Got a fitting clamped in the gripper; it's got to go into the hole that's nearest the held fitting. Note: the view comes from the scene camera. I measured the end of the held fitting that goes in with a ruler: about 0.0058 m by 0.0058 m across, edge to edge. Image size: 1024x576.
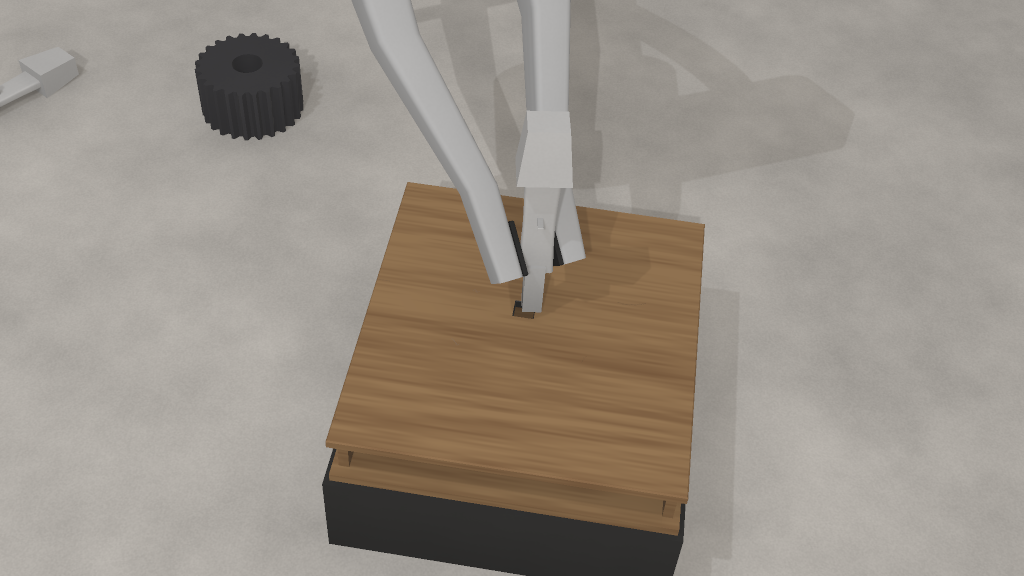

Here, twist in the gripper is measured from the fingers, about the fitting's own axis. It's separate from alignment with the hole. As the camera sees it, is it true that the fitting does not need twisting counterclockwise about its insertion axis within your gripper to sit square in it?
No

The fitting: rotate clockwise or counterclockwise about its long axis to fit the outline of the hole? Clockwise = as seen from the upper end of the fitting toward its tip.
Clockwise

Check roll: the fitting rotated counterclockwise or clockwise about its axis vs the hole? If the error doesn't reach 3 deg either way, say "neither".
Counterclockwise
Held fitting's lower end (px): (531, 305)
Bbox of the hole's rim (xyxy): [513, 300, 535, 318]
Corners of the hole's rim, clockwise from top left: (516, 300), (535, 303), (532, 318), (513, 315)
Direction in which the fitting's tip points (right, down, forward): [-0.05, 0.68, 0.74]
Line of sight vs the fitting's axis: 42 deg
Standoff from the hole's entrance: 2 mm
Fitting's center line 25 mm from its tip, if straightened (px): (536, 246)
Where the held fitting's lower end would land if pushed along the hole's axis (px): (530, 310)
